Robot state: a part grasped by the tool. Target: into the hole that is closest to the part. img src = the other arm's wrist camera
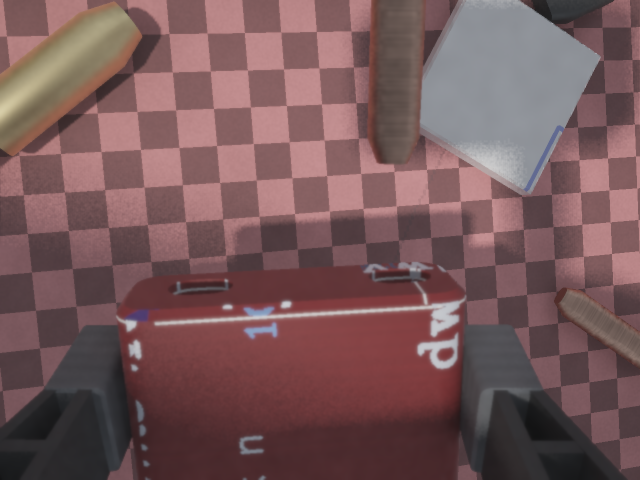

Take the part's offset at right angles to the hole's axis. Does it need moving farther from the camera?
No.

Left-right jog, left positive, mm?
-1.4 mm

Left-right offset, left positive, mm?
1.4 mm

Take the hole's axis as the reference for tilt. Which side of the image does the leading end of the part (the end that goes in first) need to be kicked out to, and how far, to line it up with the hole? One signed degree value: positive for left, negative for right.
-1.8°
